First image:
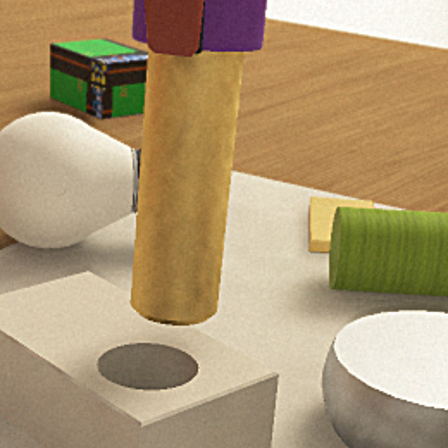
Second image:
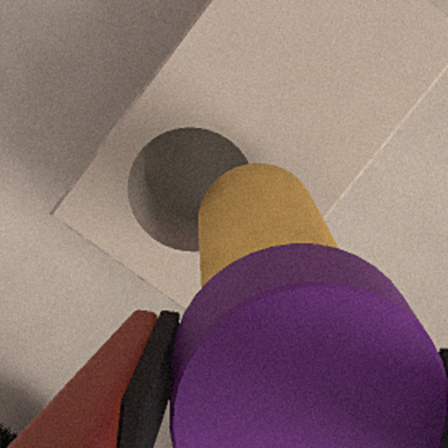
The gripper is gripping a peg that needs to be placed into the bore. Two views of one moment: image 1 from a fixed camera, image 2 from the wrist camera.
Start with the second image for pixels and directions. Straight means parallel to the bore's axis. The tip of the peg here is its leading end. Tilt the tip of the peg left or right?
Right
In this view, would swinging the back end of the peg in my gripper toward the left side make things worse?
No
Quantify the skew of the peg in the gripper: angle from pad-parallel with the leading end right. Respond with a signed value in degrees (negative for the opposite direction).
-7
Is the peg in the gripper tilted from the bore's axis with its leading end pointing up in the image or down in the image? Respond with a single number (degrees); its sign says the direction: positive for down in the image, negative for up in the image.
-1
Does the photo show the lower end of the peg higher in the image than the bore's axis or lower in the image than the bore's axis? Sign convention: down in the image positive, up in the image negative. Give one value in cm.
0.36
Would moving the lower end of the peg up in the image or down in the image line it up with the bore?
up
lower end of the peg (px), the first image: (173, 312)
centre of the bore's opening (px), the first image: (147, 365)
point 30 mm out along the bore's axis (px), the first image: (152, 258)
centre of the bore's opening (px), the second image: (191, 190)
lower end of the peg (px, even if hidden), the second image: (256, 218)
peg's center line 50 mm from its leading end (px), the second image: (281, 307)
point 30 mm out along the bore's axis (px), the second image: (177, 228)
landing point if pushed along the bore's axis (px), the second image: (257, 206)
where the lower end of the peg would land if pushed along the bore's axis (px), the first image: (171, 345)
